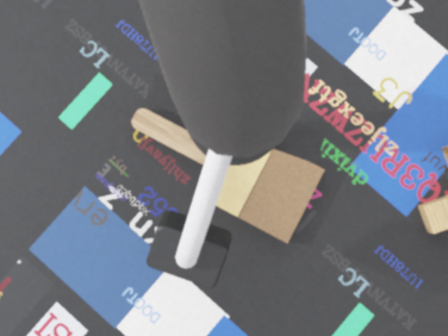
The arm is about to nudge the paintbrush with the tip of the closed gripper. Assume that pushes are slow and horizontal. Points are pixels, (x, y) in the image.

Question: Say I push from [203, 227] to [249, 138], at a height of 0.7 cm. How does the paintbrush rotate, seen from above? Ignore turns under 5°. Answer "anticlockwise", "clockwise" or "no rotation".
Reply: clockwise
